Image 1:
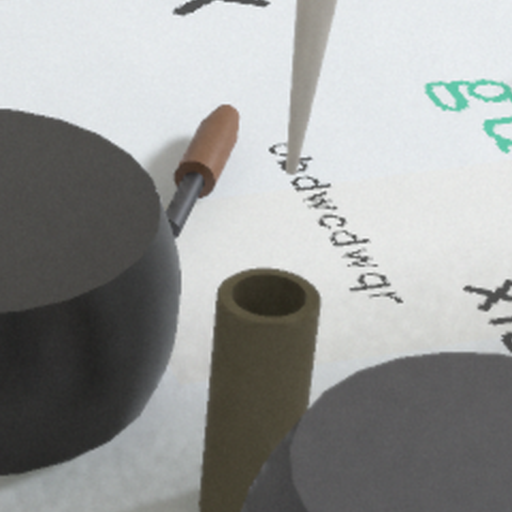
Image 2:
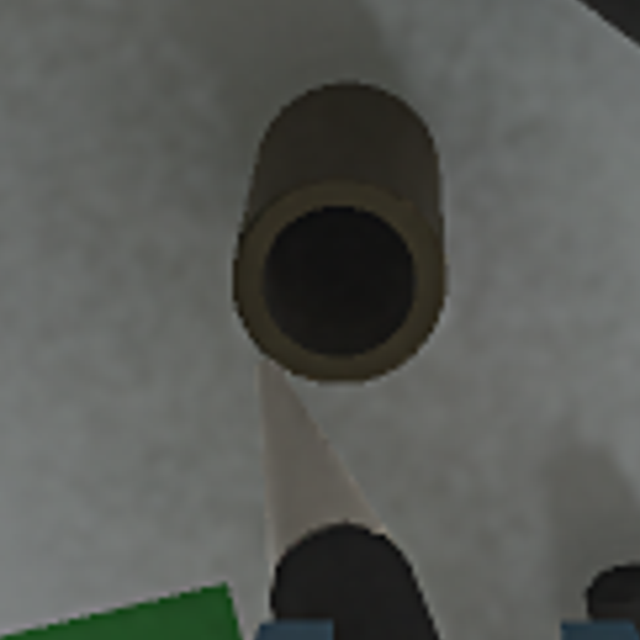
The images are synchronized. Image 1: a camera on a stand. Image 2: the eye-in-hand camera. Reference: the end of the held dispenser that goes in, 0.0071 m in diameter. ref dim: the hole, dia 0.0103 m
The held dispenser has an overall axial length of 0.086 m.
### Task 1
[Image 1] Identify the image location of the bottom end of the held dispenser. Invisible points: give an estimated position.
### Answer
(290, 172)
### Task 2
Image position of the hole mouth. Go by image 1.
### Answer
(269, 295)
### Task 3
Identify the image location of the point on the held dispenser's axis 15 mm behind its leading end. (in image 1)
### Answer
(307, 62)
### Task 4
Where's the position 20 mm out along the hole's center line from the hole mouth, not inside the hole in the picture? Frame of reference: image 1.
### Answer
(282, 169)
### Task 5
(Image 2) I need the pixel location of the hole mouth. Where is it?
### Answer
(339, 281)
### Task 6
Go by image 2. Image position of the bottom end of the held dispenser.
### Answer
(268, 370)
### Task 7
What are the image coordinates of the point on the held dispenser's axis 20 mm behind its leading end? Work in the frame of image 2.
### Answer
(305, 483)
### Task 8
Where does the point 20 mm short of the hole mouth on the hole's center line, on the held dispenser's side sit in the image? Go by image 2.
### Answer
(333, 354)
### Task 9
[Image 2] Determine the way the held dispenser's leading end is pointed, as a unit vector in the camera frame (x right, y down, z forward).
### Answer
[-0.14, -0.26, 0.96]
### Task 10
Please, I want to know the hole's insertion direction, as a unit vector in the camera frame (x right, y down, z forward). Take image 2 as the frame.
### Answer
[0.00, -0.20, 0.98]
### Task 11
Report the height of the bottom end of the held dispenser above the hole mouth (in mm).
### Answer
21.8
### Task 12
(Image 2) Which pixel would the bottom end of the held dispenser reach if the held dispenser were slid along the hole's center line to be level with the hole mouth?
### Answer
(280, 289)
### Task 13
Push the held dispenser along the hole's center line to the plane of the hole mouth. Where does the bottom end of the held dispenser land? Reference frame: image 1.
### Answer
(276, 311)
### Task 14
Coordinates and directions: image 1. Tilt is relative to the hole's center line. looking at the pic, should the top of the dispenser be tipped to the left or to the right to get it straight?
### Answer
left
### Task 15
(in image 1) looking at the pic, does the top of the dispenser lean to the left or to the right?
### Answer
right
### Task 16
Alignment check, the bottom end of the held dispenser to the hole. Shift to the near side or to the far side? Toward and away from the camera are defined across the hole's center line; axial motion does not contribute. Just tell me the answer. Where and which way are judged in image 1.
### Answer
Far side
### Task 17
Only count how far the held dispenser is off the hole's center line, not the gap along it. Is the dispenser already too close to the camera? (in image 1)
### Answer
Yes
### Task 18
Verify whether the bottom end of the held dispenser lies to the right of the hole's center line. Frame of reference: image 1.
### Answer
Yes
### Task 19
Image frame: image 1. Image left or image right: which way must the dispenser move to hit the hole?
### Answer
Image left
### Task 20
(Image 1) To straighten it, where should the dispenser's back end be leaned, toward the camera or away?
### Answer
It should be leaned toward the camera.
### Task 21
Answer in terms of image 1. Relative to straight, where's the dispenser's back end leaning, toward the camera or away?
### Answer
It's leaning away from the camera.
